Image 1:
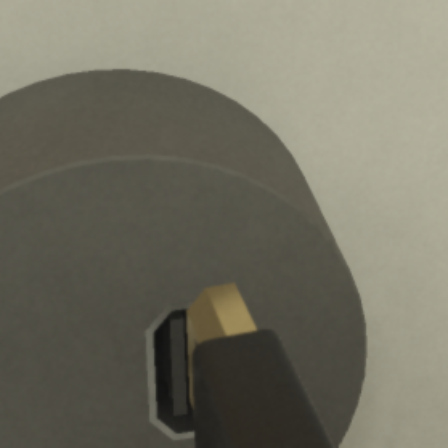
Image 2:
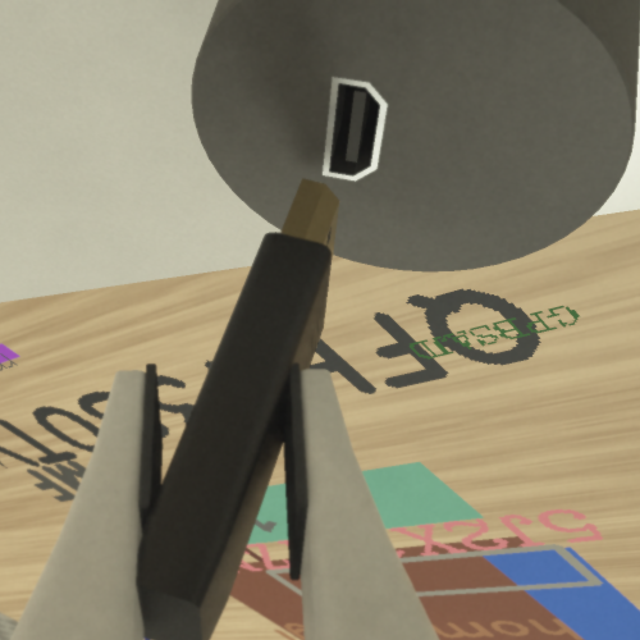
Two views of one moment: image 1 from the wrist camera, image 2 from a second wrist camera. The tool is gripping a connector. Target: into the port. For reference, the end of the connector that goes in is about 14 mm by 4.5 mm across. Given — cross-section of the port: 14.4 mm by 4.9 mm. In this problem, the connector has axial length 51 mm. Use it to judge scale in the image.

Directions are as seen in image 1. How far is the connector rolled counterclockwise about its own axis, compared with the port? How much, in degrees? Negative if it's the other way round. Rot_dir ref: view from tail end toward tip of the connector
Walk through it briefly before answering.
Across its tip, its midline runs from (187, 354) to (235, 345)
Matched to the port, that would run from (187, 354) to (235, 346)
So it's rolled about 0°
Answer: 0

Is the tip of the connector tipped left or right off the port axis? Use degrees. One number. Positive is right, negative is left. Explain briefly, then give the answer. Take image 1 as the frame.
Tip at (211, 350)
10 mm back along its center line: (238, 416)
If it were straight, that would be at (228, 415)
The difference has a component of 9.5 px right
At about 11.79 px/mm, that's 9.5 / 11.79 = 0.8 mm
Its tail end leans asin(0.8 / 10) = 5° that way, so its tip points left
Answer: -5

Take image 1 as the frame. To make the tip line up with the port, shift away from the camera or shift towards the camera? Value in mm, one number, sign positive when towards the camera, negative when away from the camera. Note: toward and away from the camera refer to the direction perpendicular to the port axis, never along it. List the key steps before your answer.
Image 1: tip at (211, 350), port at (179, 372)
Image 2: tip at (318, 222), port at (354, 132)
Let g be the gap along the axis, d the offset away from image 1's camera, and s the offset to the right in image 1
s ≈ 3.4 mm
In image 1 it looks -1.2 mm out along the axis: 0.57 g + 0.82 d - 0.02 s = -1.2
In image 2 it looks 10.9 mm out along the axis: 0.72 g - 0.67 d + 0.17 s = 10.9
Solving: g = 7.9 mm, d = -6.9 mm
Answer: -6.9
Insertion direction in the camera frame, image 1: [-0.25, -0.33, 0.91]
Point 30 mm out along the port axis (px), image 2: (302, 347)
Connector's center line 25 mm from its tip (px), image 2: (252, 396)
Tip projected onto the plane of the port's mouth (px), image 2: (330, 173)
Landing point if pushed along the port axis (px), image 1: (199, 305)

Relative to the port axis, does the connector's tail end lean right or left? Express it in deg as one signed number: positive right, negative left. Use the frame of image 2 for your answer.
-5

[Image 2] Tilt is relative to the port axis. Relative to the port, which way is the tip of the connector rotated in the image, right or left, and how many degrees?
Right, 5 degrees
